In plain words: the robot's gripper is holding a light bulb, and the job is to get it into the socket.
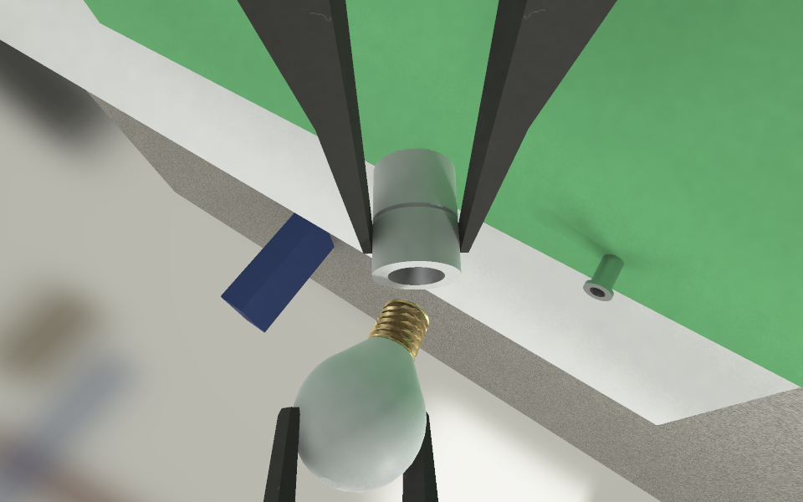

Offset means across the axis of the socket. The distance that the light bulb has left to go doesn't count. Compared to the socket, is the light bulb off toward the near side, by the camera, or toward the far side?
Toward the far side, 12.3 mm.
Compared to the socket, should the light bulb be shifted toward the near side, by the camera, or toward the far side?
Toward the near side, 12.3 mm.
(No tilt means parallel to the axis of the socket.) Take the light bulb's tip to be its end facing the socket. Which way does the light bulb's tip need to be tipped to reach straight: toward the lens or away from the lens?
Toward the lens, by 25°.
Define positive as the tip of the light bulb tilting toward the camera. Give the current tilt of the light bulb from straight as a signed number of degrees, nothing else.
-25
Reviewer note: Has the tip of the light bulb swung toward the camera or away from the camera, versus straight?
The tip has swung 25° away from the camera.
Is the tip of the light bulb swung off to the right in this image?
Yes.
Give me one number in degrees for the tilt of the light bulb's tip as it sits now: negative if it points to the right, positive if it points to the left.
-20°
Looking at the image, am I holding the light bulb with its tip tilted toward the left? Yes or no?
No
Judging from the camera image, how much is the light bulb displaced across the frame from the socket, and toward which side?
3.3 mm toward the left
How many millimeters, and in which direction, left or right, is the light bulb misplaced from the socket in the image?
3.3 mm, left
